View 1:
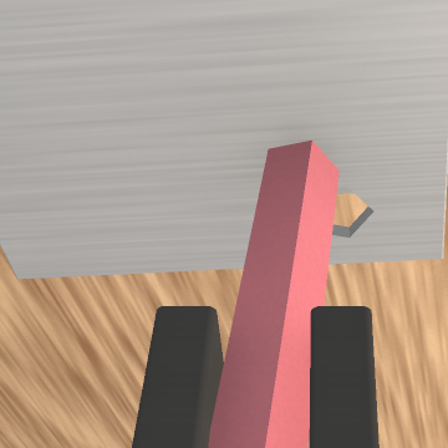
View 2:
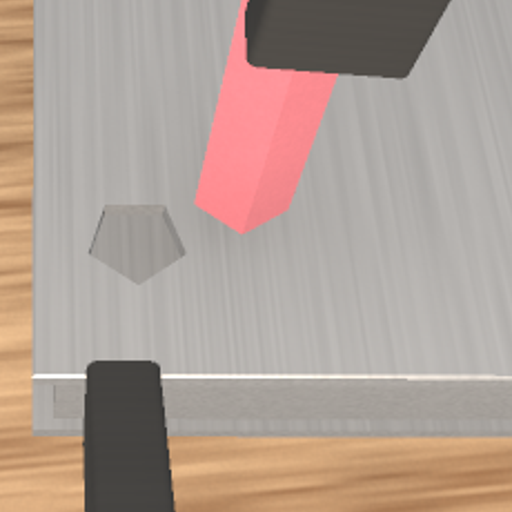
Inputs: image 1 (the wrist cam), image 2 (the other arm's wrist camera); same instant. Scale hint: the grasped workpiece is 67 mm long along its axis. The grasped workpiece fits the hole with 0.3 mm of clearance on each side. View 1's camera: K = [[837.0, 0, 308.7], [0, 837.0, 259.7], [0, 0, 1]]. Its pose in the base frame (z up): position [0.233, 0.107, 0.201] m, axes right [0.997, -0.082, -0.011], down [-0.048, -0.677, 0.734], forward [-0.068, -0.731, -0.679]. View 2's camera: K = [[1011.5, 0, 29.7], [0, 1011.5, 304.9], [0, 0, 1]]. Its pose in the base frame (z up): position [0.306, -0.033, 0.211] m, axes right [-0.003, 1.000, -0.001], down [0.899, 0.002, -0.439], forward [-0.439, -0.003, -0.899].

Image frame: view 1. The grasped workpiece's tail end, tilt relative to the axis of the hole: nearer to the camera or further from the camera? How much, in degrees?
0.2° further
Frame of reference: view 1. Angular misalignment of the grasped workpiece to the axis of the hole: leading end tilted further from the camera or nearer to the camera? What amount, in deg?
0.2° nearer
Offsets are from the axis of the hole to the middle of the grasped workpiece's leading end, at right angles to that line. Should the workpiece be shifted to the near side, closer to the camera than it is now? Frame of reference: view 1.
No
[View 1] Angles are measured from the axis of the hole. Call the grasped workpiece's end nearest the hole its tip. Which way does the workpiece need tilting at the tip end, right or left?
Left
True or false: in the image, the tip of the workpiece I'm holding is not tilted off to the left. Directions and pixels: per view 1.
True
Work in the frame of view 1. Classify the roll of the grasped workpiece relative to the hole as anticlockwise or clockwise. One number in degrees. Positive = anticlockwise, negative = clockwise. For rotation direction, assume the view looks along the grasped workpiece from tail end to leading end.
-4.2
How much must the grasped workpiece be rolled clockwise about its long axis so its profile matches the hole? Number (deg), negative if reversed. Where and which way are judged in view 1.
-4.2
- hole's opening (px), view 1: (336, 213)
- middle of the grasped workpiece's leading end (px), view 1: (300, 168)
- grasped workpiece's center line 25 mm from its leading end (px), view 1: (285, 262)
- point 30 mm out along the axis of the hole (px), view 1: (337, 324)
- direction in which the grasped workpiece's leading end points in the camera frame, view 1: [0.10, -0.73, 0.67]
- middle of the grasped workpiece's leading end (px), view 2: (240, 194)
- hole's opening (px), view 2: (136, 239)
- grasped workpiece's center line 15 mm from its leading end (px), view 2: (259, 131)
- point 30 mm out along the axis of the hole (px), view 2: (158, 125)
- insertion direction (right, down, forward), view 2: [0.00, 0.44, 0.90]
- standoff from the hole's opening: 3.6 mm
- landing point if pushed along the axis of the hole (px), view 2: (236, 206)
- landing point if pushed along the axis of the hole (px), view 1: (300, 156)
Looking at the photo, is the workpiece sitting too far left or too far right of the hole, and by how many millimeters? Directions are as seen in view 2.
Too far right, 13.8 mm
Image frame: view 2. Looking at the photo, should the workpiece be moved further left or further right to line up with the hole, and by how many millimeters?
Further left, 13.8 mm
